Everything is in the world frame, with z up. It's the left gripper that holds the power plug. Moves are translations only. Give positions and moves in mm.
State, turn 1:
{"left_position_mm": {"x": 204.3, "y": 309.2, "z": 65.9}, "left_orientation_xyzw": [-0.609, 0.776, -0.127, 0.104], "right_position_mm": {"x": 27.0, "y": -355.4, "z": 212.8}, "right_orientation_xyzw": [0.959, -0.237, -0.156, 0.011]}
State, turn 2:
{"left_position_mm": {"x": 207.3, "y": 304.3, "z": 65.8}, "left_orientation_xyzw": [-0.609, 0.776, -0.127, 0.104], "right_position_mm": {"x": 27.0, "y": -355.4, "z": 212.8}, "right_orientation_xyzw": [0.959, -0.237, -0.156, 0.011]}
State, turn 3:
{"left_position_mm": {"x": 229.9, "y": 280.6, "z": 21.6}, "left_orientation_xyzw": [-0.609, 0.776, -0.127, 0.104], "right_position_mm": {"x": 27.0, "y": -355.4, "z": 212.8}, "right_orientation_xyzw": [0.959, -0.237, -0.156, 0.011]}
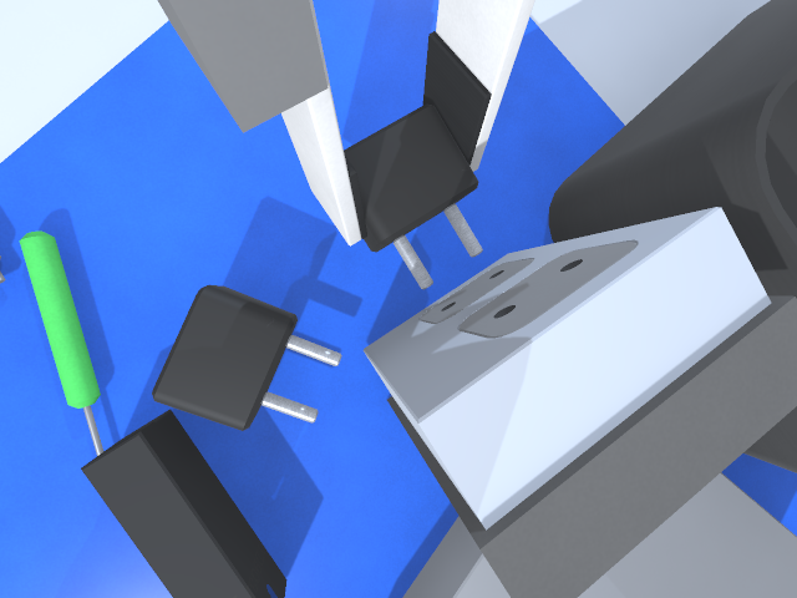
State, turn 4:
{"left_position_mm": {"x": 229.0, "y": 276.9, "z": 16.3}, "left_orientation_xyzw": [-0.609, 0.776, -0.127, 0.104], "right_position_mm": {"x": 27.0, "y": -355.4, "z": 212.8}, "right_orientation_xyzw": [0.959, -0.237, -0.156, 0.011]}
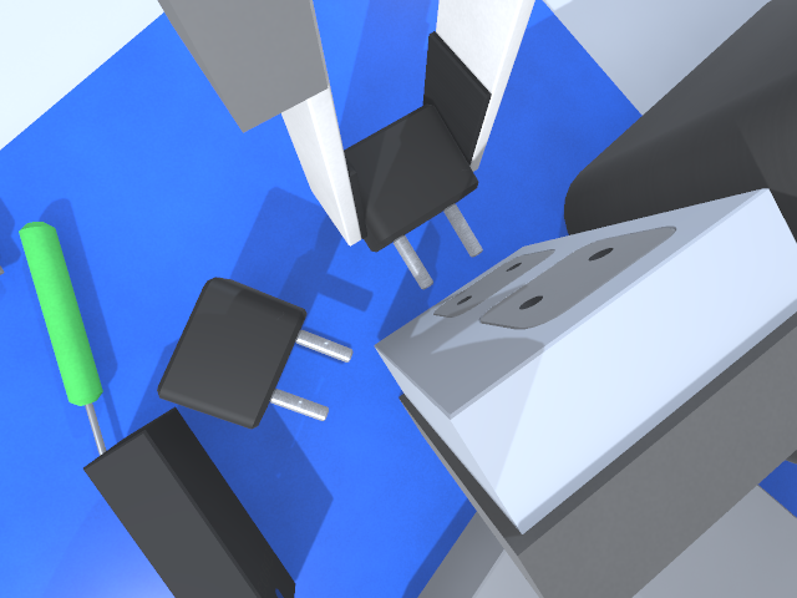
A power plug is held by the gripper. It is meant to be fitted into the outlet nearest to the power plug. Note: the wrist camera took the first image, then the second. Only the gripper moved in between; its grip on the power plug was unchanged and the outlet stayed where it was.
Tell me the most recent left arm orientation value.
[-0.609, 0.776, -0.127, 0.104]
